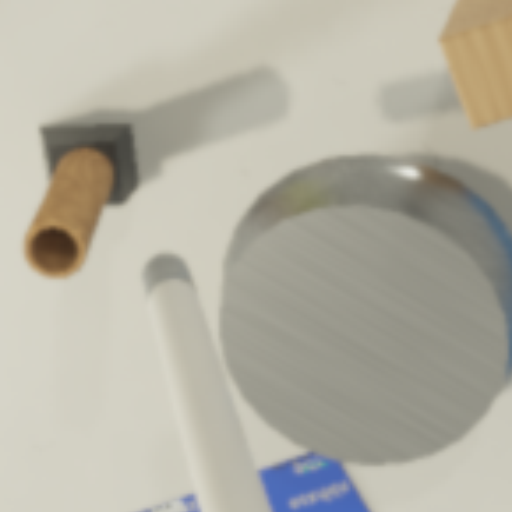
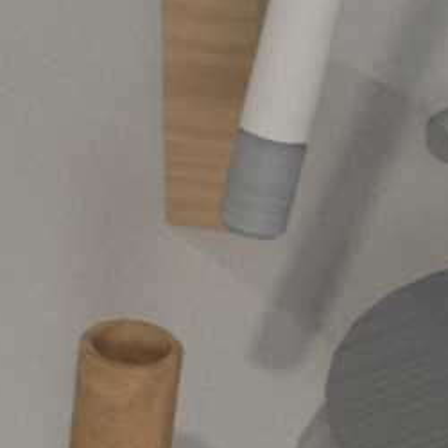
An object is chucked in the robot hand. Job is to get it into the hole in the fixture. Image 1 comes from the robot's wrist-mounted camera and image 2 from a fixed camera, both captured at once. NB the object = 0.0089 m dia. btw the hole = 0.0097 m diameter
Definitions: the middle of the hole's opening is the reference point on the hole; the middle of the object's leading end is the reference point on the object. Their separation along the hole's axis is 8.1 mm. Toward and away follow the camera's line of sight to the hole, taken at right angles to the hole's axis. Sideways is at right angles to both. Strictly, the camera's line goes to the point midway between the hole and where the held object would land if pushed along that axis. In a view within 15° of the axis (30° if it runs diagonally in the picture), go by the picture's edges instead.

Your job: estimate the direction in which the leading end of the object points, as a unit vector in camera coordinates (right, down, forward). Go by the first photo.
[-0.25, -0.47, 0.84]
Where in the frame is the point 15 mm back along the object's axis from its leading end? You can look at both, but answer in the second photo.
[278, 116]
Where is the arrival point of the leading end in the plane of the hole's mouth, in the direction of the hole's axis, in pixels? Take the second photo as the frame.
[241, 285]
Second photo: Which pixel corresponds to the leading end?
[249, 229]
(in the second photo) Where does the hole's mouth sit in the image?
[131, 344]
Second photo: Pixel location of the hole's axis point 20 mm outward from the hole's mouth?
[148, 196]
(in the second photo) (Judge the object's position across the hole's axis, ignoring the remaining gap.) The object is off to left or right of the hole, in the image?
Right
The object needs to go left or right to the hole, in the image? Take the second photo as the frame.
Left
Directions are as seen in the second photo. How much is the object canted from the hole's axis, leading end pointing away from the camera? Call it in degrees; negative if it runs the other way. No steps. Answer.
-10
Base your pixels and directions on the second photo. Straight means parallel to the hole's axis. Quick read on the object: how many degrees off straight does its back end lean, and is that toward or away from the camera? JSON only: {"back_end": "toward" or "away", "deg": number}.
{"back_end": "away", "deg": 10}
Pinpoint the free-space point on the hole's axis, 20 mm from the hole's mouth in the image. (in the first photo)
[35, 295]
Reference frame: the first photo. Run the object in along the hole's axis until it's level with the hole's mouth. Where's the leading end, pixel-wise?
[168, 254]
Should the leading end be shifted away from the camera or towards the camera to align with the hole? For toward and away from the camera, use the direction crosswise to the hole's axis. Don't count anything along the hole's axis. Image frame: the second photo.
towards
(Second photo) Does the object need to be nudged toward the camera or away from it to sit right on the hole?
Toward it
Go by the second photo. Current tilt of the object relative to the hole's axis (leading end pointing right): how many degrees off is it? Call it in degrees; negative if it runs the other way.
-6
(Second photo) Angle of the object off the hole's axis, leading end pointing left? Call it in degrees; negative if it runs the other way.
6
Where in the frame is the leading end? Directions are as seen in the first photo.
[164, 272]
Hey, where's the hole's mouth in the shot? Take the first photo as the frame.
[54, 250]
